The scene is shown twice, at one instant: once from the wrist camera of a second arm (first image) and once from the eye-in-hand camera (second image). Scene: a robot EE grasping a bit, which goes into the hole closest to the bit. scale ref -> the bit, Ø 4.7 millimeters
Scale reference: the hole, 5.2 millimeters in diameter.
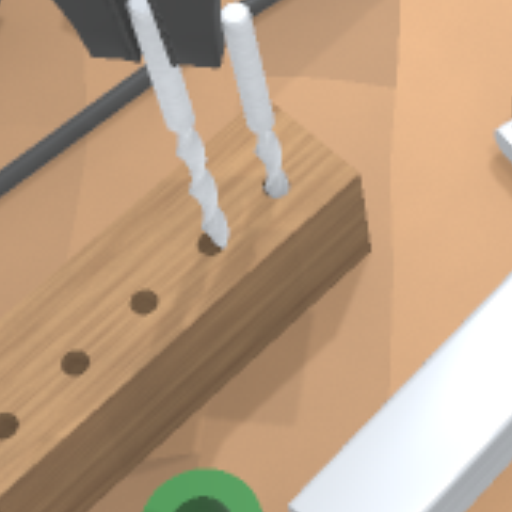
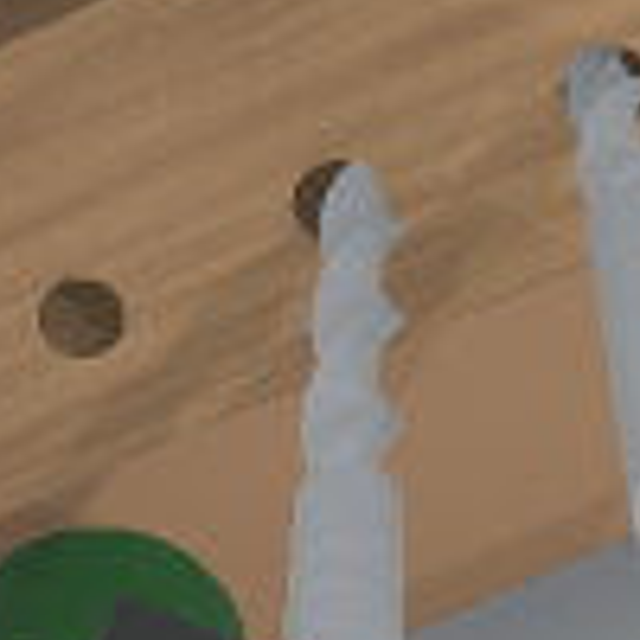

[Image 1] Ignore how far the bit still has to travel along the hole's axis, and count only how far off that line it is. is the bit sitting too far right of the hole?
yes
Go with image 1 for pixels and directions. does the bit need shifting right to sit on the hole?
no
